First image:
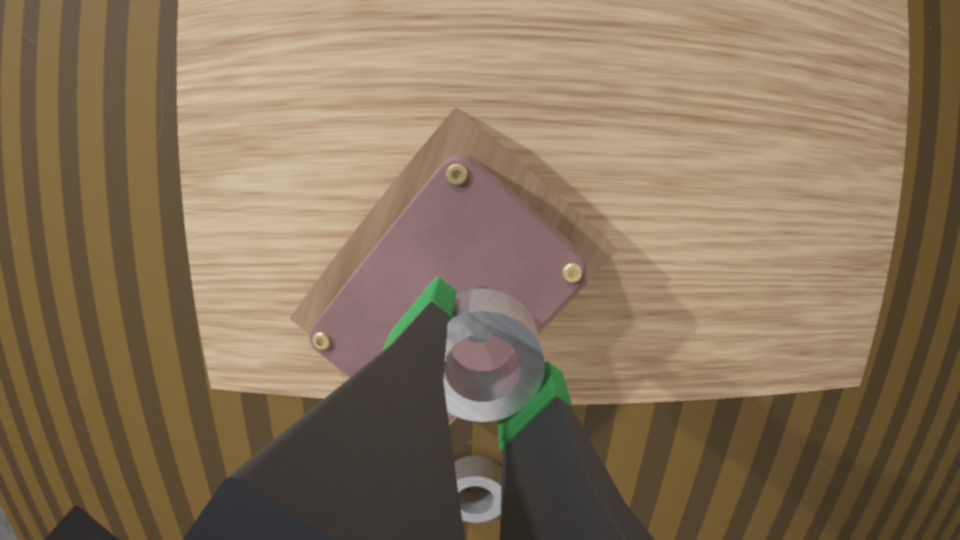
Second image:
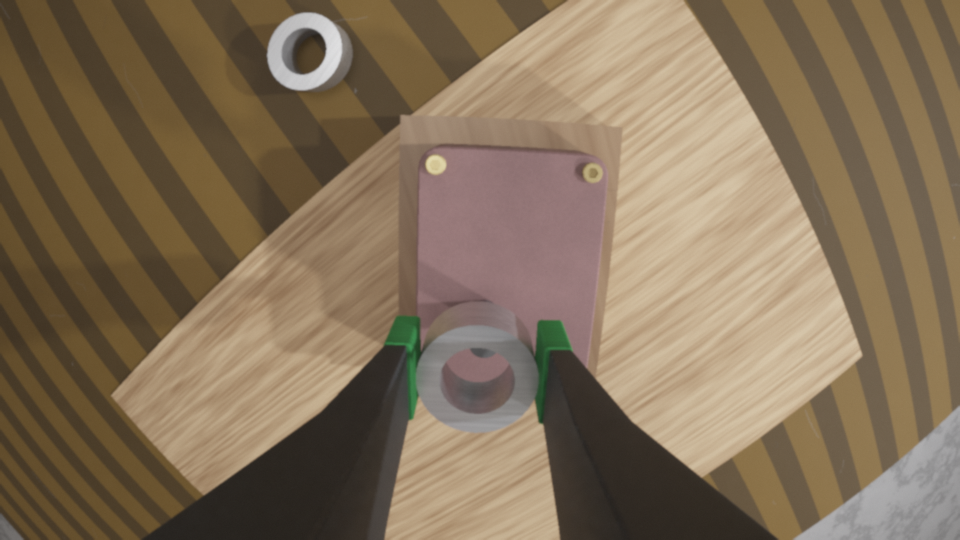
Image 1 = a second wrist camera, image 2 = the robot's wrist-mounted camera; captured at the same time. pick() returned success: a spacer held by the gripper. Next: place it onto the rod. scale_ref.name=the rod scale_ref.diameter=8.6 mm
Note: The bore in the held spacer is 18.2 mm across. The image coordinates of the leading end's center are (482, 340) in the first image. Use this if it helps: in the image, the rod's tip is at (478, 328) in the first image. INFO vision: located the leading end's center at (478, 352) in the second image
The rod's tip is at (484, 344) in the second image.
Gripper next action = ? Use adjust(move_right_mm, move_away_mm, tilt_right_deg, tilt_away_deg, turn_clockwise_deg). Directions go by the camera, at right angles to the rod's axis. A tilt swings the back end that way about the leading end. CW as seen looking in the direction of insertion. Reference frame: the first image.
adjust(-1.2, -1.2, 0, 0, 0)
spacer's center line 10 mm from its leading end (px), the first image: (482, 357)
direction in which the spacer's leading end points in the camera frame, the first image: [0.01, -0.28, 0.96]
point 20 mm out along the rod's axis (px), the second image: (484, 377)
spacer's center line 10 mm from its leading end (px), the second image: (477, 369)
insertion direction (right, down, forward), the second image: [0.01, -0.28, 0.96]
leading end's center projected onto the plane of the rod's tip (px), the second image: (478, 343)
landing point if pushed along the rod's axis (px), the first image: (482, 332)
